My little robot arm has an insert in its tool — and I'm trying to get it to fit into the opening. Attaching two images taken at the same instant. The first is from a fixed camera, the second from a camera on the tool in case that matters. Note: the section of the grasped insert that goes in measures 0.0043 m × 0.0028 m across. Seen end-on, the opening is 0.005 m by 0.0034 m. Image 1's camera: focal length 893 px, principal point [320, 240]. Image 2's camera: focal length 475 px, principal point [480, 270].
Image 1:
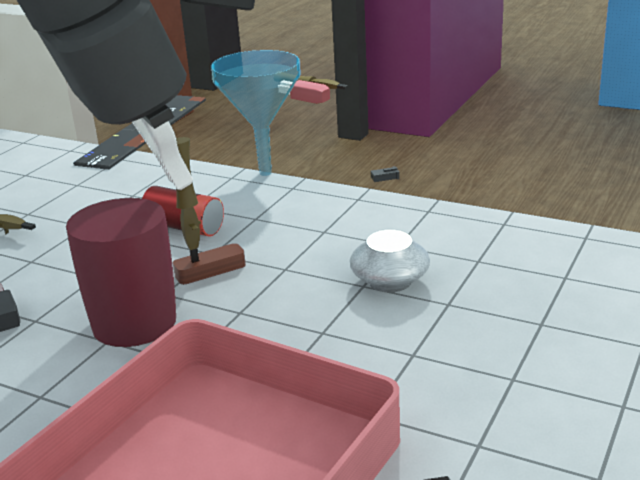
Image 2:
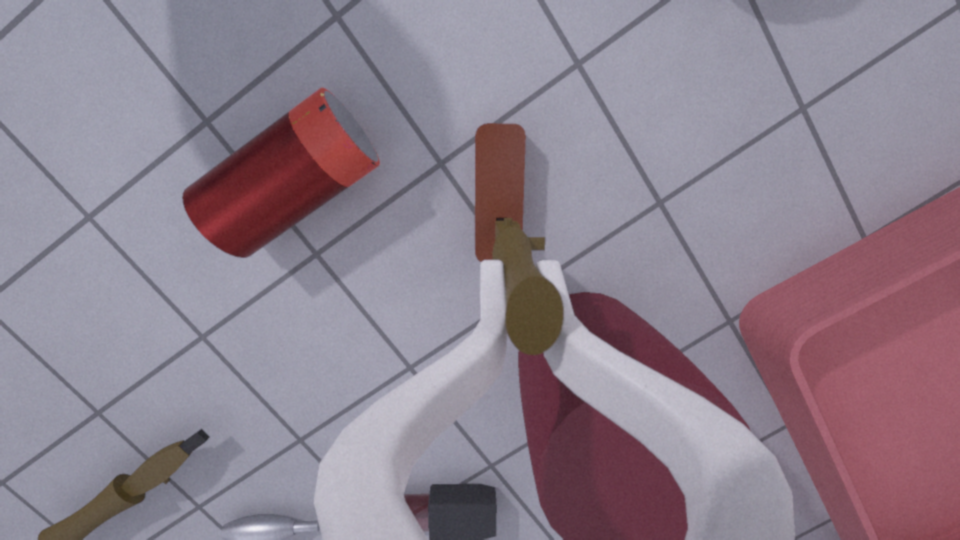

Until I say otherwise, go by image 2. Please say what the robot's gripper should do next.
It's lined up and straight, so push it straight in.
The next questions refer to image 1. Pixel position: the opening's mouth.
[195, 260]
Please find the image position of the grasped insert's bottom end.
[195, 260]
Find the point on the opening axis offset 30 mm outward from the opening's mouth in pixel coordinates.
[188, 216]
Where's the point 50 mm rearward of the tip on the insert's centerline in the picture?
[184, 185]
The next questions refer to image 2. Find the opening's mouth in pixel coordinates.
[501, 225]
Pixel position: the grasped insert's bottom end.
[501, 225]
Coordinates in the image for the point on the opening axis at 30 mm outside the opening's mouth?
[509, 247]
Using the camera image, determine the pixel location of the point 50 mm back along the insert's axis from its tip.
[517, 269]
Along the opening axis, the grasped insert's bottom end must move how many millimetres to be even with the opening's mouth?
0.1 mm
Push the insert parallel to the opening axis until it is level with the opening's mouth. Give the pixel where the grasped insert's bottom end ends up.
[501, 225]
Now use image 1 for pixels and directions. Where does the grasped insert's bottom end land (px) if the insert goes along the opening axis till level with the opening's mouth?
[195, 260]
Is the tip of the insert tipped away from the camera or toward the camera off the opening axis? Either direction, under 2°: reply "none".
none
